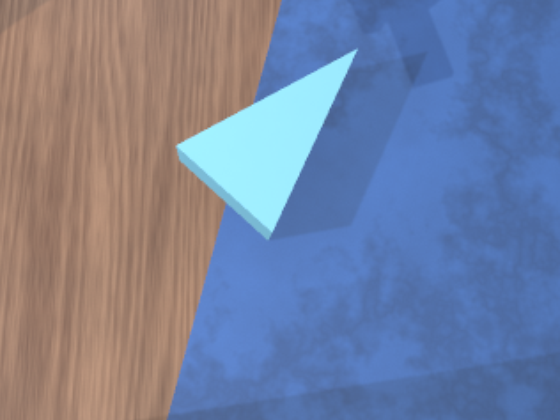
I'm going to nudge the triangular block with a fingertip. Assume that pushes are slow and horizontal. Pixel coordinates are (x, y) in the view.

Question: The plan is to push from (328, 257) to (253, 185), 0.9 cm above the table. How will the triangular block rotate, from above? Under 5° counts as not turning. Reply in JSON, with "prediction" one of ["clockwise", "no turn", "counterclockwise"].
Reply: {"prediction": "clockwise"}
